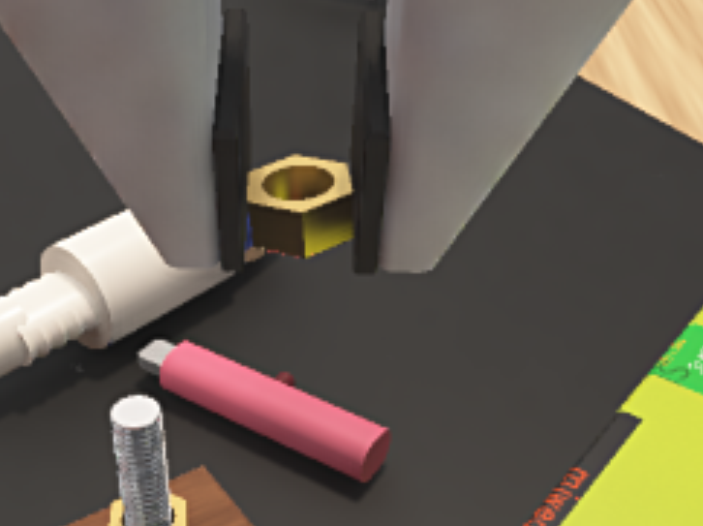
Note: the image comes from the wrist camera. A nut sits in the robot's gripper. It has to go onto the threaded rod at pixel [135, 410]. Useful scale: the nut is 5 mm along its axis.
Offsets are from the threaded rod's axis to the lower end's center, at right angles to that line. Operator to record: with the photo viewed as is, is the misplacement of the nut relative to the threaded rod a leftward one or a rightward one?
Rightward
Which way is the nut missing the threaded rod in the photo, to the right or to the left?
It's missing it to the right.
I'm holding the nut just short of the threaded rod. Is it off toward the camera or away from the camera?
It's off toward the camera.
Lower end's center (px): (301, 229)
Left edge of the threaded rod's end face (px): (110, 412)
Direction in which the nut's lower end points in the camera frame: [0.08, 0.78, 0.63]
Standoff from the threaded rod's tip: 2.63 cm
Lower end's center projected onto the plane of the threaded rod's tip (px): (297, 431)
